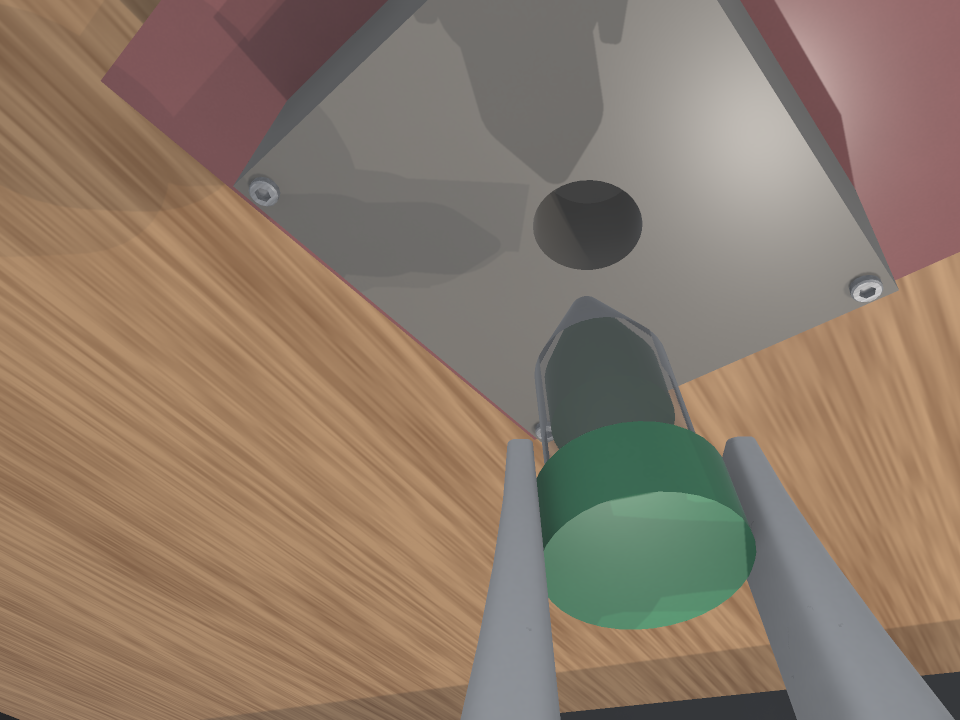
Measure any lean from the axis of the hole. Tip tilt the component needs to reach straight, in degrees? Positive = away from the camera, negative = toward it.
-9.0°
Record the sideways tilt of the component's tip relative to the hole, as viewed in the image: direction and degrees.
Left, 7.9°
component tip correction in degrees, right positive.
7.9
